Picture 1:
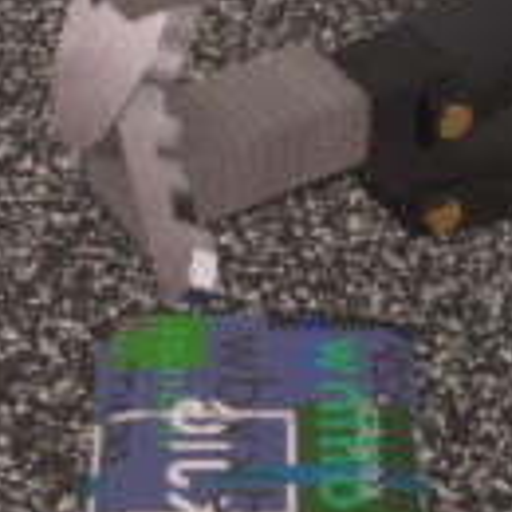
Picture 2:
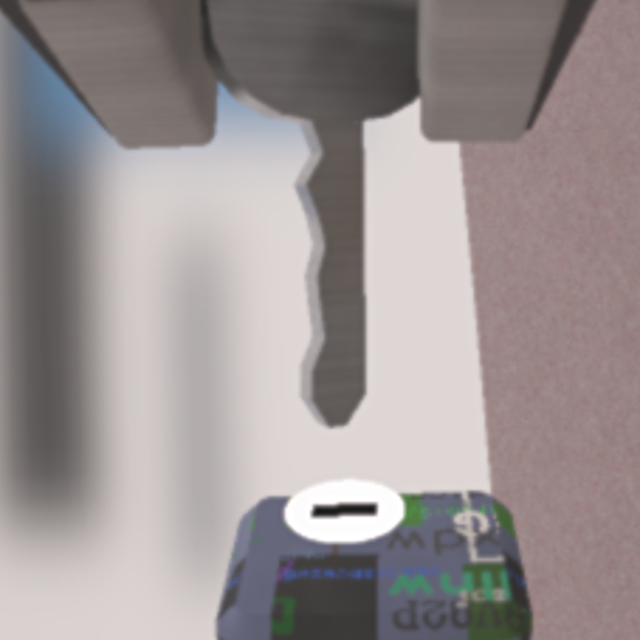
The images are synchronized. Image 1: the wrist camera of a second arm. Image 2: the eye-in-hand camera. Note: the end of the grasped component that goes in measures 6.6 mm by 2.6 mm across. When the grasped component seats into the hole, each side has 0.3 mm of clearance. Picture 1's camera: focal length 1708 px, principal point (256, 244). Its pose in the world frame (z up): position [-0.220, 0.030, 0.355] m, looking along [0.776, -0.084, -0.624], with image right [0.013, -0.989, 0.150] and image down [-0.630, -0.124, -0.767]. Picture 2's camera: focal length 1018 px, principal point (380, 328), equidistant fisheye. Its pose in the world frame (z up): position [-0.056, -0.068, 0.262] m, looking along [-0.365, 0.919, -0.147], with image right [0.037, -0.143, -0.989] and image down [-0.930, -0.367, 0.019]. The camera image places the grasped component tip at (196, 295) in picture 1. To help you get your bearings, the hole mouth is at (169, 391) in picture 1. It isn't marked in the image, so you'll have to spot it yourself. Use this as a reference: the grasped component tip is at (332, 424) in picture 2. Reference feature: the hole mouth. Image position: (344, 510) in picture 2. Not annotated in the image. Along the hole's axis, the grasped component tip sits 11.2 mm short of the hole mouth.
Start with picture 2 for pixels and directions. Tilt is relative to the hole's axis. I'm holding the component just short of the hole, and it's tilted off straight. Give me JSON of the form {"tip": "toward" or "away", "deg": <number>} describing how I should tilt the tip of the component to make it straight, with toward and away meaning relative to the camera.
{"tip": "away", "deg": 12}

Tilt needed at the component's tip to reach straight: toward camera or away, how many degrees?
Away, 12°

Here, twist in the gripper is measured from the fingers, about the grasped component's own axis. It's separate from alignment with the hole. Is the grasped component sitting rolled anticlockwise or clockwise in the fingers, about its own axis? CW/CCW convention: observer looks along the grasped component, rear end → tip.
Anticlockwise

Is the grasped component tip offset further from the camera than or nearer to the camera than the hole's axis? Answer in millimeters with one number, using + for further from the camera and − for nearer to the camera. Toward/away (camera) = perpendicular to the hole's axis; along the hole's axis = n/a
-2.1

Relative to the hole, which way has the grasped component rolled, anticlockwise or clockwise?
Anticlockwise

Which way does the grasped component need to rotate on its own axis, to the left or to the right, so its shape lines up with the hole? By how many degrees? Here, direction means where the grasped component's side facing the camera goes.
Left, 31°

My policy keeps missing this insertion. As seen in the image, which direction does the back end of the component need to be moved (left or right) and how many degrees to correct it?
Left, 2 degrees

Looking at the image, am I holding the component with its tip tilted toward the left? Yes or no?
Yes

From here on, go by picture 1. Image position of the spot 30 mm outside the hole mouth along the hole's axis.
(180, 167)

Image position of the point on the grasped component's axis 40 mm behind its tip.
(127, 48)

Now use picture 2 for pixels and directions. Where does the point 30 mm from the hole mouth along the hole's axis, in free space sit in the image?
(329, 236)

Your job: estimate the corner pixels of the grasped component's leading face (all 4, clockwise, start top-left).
(317, 423), (334, 420), (347, 425), (329, 428)

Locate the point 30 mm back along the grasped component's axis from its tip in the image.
(327, 119)

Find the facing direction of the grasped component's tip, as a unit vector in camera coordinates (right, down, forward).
[0.01, 0.99, 0.14]

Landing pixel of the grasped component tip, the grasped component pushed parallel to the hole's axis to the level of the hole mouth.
(337, 520)

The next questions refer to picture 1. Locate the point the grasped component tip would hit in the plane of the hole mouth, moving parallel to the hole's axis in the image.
(193, 386)
